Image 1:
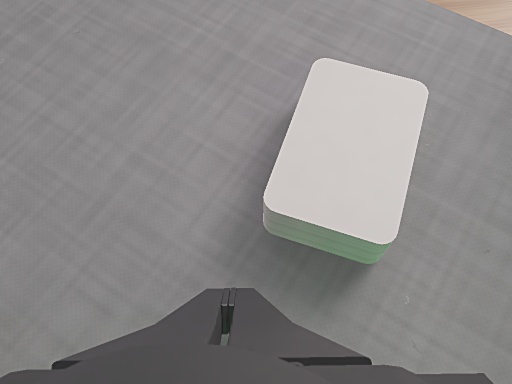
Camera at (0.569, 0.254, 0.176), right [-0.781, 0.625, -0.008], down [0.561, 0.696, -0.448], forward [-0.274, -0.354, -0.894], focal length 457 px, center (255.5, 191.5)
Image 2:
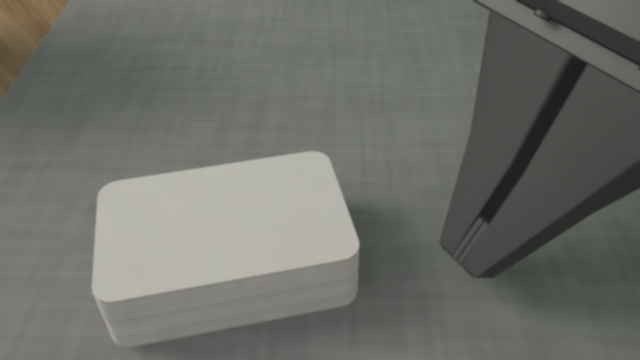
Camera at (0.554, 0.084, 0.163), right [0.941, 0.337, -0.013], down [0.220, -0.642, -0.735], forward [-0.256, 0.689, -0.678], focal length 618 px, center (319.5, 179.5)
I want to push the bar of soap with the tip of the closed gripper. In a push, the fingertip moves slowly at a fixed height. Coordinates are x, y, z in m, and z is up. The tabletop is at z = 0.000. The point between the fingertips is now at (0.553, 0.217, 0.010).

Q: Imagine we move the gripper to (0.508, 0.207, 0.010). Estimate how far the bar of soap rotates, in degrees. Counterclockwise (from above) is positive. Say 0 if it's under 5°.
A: 0

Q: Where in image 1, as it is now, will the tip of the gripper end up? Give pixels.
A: (302, 210)

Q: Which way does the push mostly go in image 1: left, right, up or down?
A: up

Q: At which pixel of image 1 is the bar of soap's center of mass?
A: (345, 156)

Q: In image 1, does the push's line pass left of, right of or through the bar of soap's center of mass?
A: Through it
